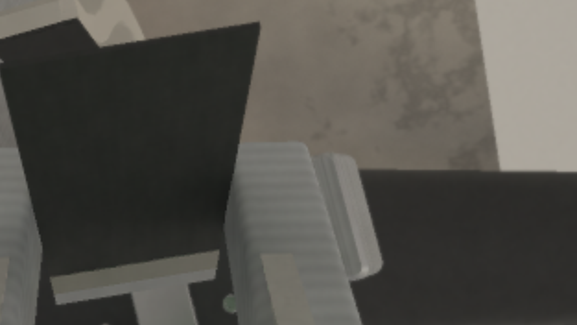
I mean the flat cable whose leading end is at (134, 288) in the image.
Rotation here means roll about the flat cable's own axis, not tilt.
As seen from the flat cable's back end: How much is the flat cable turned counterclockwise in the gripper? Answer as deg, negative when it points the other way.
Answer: +8.9
